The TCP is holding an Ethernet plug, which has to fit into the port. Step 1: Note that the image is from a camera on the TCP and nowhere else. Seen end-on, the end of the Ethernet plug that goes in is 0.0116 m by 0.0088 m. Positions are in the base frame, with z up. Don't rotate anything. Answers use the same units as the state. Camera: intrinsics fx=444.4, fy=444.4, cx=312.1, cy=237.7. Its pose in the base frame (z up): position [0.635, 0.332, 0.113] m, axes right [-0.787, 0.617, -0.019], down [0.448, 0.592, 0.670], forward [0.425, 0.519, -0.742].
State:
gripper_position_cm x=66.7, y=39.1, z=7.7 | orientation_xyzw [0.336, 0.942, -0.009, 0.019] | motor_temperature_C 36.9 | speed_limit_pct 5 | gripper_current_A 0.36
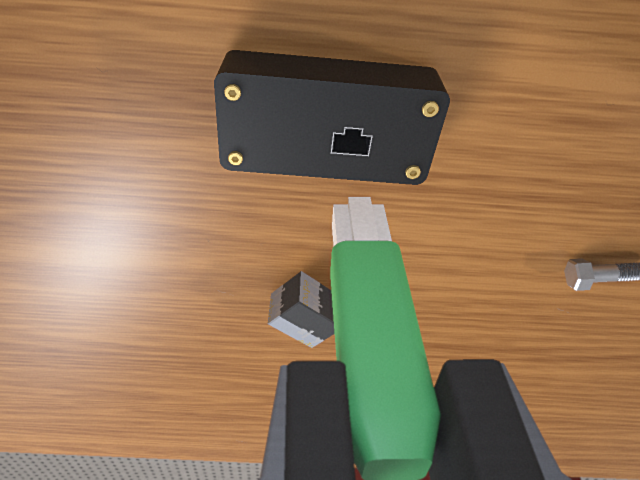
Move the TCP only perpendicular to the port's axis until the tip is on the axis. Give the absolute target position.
x=67.1, y=39.7, z=7.7

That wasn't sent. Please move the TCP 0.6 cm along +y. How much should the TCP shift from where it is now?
x=0.0, y=0.6, z=0.0
